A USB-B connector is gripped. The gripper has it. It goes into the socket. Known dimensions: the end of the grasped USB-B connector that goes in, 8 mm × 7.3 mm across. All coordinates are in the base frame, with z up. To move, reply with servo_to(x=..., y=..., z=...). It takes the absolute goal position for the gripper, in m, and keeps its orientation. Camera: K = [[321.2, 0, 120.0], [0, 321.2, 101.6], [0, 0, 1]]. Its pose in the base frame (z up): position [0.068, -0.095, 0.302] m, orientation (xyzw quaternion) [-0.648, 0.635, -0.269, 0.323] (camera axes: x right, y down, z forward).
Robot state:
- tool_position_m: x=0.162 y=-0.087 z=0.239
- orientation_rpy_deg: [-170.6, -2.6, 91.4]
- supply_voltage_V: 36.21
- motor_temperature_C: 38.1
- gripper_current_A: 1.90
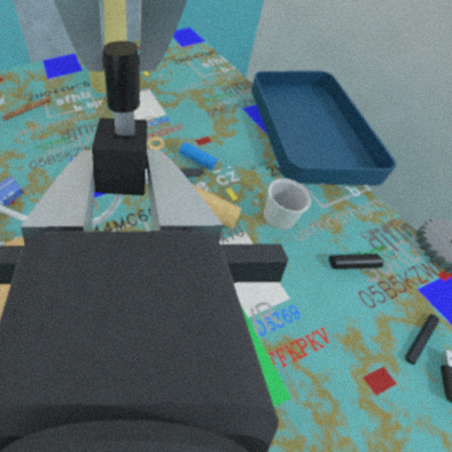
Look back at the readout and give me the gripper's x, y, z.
x=0.162 y=-0.087 z=0.239
